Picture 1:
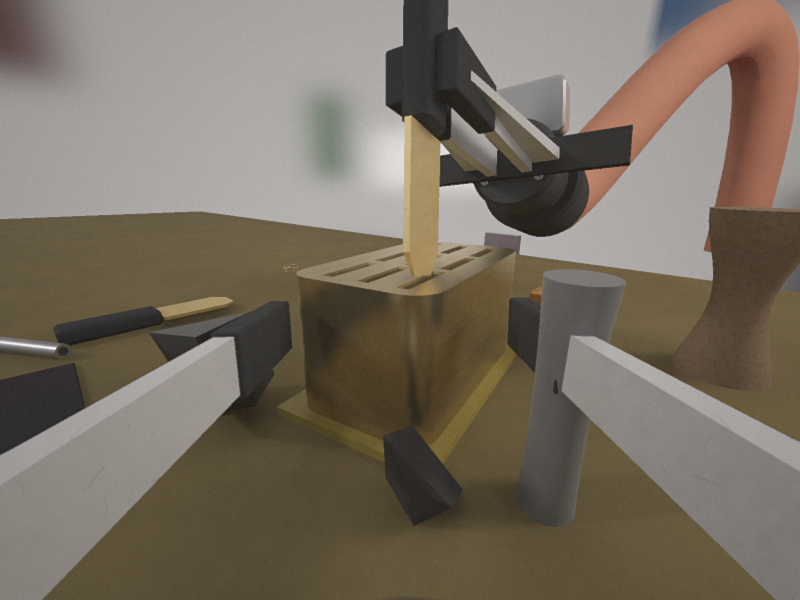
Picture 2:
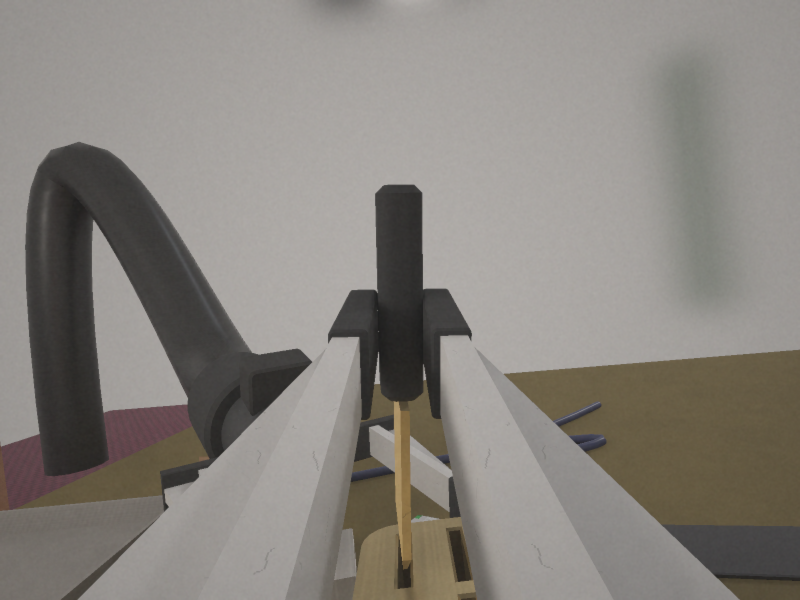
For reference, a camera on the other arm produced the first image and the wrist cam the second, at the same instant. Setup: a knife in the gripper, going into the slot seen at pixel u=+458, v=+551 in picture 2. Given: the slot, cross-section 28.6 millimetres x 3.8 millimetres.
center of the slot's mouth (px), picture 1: [385, 273]
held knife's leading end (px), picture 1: [421, 275]
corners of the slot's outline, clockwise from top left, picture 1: [359, 280], [399, 267], [407, 268], [367, 282]
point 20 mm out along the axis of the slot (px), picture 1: [384, 222]
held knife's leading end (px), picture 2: [403, 551]
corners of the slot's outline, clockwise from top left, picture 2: [448, 528], [459, 527], [471, 578], [457, 580]
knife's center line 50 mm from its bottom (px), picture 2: [400, 395]
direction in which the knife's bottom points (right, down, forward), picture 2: [0.01, 0.98, 0.20]
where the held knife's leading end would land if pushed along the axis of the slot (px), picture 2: [403, 556]
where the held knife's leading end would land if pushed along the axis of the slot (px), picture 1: [421, 279]

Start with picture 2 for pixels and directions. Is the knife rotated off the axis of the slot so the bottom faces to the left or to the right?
left

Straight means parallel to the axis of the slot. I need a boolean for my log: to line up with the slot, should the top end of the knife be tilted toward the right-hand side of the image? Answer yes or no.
no

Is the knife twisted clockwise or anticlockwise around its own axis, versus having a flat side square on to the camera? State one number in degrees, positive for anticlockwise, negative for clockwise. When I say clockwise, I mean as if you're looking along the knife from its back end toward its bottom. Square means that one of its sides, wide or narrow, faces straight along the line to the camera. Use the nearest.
4

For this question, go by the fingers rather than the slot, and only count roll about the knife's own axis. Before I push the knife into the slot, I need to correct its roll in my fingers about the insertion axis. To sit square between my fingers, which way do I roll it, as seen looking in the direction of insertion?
Clockwise

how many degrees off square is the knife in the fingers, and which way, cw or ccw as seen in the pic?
4° ccw

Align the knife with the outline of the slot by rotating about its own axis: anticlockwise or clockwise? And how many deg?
clockwise, 4°

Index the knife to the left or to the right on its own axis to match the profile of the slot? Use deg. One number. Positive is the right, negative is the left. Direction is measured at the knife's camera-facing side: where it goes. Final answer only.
-4

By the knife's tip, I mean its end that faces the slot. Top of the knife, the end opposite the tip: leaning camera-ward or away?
Camera-ward

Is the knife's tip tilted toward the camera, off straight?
No.

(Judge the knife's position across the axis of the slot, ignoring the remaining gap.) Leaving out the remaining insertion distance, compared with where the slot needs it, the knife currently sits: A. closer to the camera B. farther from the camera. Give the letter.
B

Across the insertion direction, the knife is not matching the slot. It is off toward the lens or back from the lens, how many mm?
Back from the lens, 1.0 mm.

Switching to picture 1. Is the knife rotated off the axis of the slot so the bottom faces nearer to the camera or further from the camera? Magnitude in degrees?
nearer, 12°

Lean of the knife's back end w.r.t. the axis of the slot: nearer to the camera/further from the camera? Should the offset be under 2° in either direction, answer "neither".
further

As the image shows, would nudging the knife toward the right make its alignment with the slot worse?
Yes

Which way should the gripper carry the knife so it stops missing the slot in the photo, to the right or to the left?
It should carry it to the left.
